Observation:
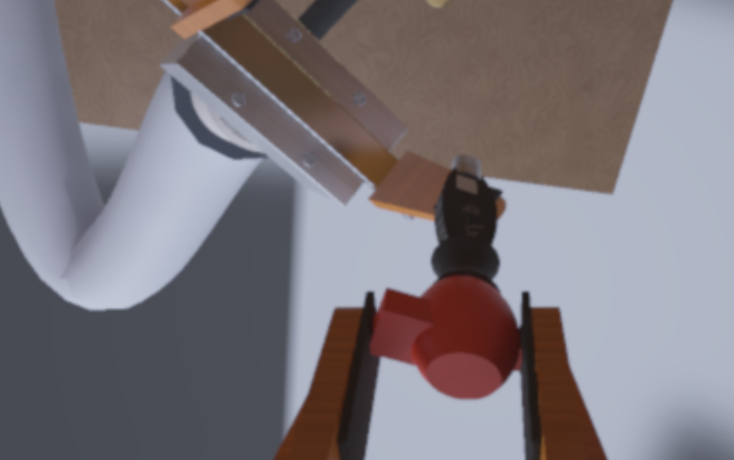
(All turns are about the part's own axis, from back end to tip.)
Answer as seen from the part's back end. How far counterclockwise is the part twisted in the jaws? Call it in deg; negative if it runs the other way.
-21
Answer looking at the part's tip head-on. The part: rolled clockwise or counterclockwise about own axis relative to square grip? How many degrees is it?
Counterclockwise, 21 degrees
